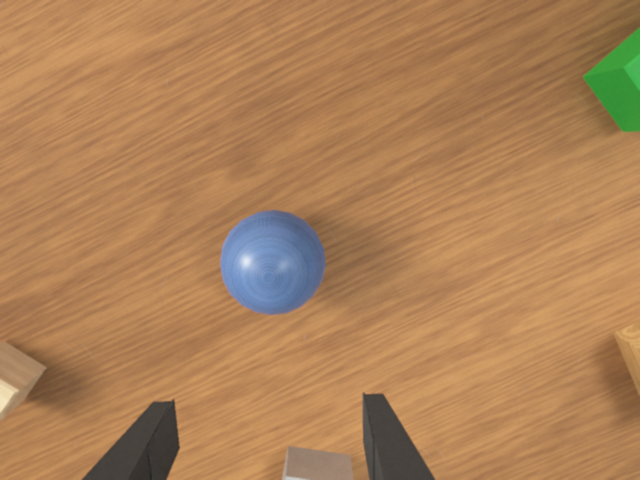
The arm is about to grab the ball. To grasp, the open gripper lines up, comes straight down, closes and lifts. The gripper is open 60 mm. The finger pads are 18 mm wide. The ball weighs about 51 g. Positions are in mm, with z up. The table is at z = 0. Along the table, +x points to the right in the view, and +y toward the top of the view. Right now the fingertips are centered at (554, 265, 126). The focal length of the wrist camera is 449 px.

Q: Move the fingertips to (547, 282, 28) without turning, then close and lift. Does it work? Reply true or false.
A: true

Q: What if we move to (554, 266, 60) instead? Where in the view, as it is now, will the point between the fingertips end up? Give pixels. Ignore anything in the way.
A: (282, 331)

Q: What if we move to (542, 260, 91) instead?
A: (248, 377)

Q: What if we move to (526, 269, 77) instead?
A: (214, 341)
